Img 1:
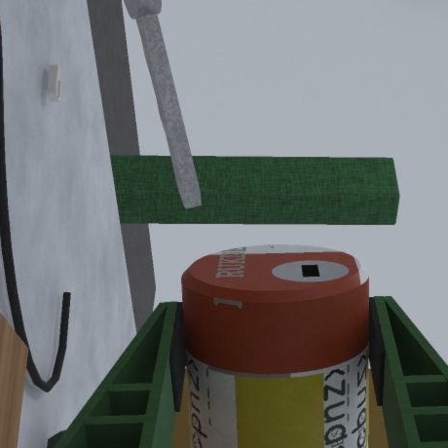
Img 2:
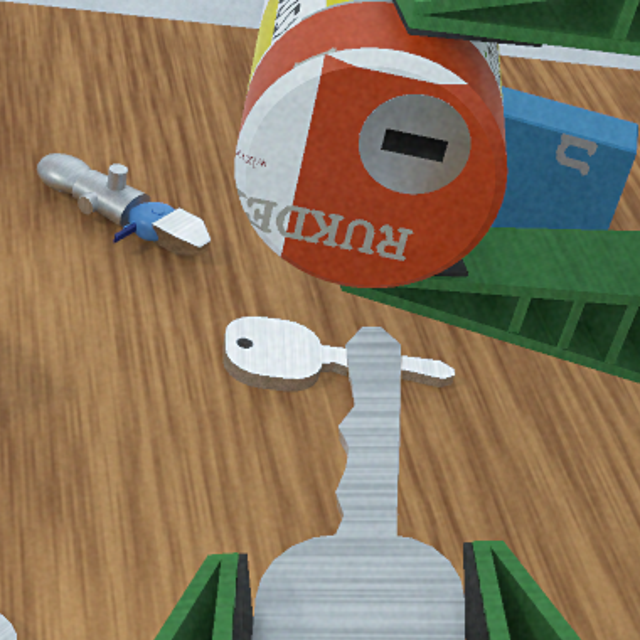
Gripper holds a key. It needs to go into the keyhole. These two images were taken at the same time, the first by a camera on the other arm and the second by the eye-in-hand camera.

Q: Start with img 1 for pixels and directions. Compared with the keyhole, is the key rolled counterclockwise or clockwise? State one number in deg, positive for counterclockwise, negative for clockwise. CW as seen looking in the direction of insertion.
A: 15
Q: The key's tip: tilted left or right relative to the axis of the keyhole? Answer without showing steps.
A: Right
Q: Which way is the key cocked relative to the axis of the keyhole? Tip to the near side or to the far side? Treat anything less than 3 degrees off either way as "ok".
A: ok
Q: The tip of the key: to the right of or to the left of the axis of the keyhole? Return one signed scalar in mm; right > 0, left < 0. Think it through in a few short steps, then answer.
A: Tip at [192, 205], keyhole at [310, 270]
Gap along the axis ≈ 11.9 mm
Pushed straight in, it lands at [196, 273]
Its miss has a component of 114.1 px left
Scale that way ≈ 5.77 px/mm
Offset = 114.1 / 5.77 = 19.8 mm
Answer: -19.8
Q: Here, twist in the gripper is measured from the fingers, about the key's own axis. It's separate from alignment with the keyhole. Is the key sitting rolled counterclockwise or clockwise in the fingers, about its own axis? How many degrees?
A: Counterclockwise, 1 degree
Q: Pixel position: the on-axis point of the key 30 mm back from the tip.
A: [148, 25]
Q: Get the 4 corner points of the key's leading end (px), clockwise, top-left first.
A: [183, 206], [199, 202], [201, 205], [186, 209]
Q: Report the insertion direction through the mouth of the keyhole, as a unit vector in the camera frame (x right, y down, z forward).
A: [0.02, 0.96, 0.28]
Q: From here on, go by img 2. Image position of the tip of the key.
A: [371, 334]
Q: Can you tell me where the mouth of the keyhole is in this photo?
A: [414, 145]
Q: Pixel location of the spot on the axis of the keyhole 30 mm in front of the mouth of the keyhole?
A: [411, 289]
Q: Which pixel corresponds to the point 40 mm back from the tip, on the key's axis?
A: [360, 611]
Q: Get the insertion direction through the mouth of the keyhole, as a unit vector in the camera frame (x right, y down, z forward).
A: [0.05, -0.67, 0.74]
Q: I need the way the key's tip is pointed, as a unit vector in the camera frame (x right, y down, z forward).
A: [0.05, -0.80, 0.60]
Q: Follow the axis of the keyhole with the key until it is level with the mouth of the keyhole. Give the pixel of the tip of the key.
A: [374, 278]
